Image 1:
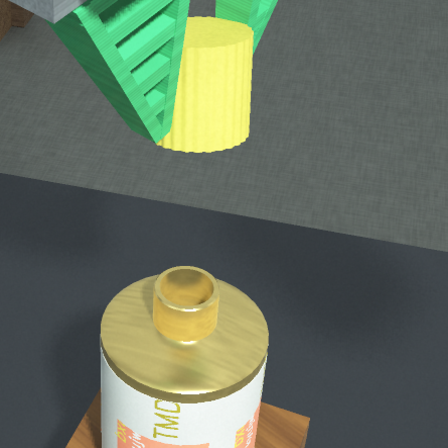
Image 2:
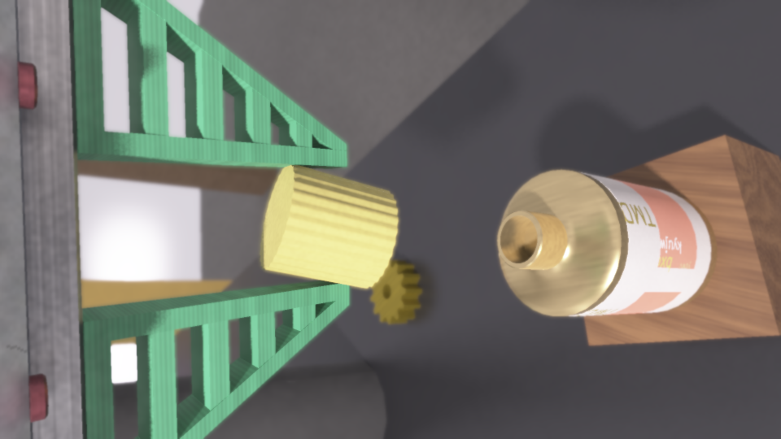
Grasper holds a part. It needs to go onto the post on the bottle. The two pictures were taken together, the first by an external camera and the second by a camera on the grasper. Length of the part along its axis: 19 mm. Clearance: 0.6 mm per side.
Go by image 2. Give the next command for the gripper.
Tilt the part's tail end 8 deg down in the image and 8 deg closer to the camera, pivoting on its leading end. Shift the part 2.2 mm up in the image and 1.6 mm farther from the camera. Then slide it straight on.
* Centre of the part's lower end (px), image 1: [197, 131]
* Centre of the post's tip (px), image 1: [186, 287]
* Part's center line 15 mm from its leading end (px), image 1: [198, 53]
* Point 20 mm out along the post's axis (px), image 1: [191, 214]
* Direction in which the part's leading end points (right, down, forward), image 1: [0.03, 0.89, 0.45]
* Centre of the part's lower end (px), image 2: [373, 238]
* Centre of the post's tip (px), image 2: [518, 239]
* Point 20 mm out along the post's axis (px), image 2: [455, 234]
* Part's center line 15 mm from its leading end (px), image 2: [298, 220]
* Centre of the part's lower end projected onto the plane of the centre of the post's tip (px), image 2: [522, 248]
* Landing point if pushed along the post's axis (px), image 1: [186, 295]
